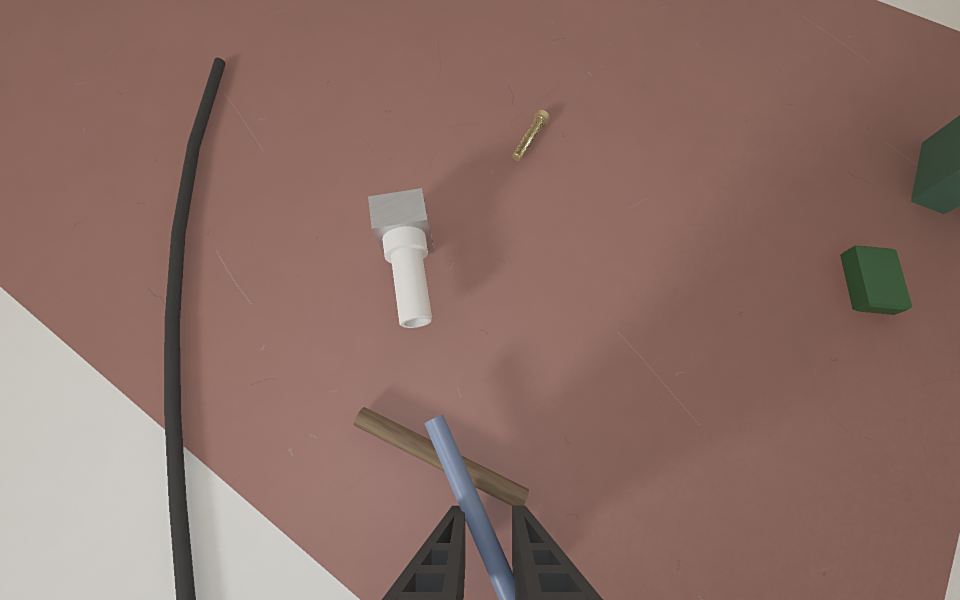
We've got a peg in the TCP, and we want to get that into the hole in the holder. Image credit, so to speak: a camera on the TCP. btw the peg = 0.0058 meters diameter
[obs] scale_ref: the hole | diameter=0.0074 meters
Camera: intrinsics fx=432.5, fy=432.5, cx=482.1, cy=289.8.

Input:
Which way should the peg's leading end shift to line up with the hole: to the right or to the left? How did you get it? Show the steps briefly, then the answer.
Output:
Leading end at (433, 419), hole at (416, 322)
Gap along the axis ≈ 29.5 mm
Pushed straight in, it lands at (419, 322)
Its miss has a component of 3.6 px to the right
Scale that way ≈ 3.27 px/mm
Offset = 3.6 / 3.27 = 1.1 mm
Answer: left

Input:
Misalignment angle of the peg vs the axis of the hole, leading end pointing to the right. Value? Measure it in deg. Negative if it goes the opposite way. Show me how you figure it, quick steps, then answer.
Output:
Leading end at (433, 419)
30 mm back along its center line: (479, 525)
If it were straight, that would be at (451, 537)
The difference has a component of 30.3 px to the right
At about 3.85 px/mm, that's 30.3 / 3.85 = 7.9 mm
Its rear end leans asin(7.9 / 30) = 15° that way, so its leading end points to the left
Answer: -15

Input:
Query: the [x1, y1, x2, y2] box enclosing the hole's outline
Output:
[404, 318, 428, 326]

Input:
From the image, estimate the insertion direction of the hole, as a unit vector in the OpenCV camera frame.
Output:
[-0.19, -0.91, 0.37]

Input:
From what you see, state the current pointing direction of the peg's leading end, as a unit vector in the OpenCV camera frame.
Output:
[-0.44, -0.86, 0.27]

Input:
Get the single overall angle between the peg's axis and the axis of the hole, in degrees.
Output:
15°
